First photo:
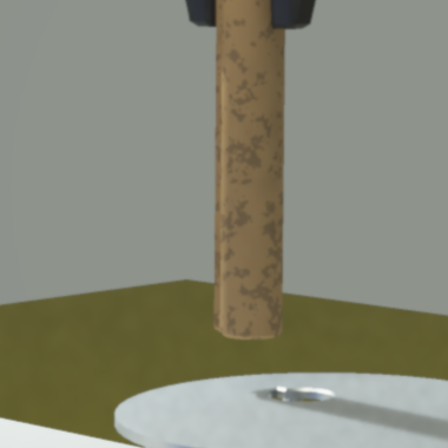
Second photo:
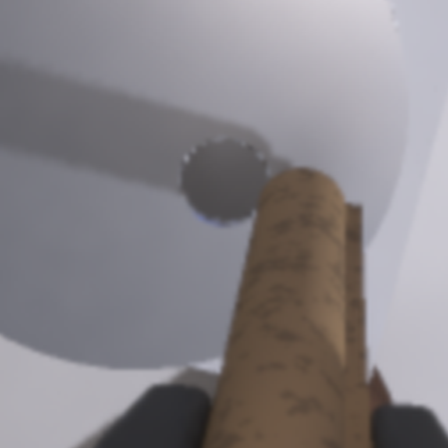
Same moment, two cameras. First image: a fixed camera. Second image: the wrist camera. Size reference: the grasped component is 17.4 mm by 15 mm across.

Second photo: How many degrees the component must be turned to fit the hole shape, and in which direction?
9° clockwise
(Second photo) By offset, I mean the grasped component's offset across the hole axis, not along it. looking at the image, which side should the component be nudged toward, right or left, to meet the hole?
left
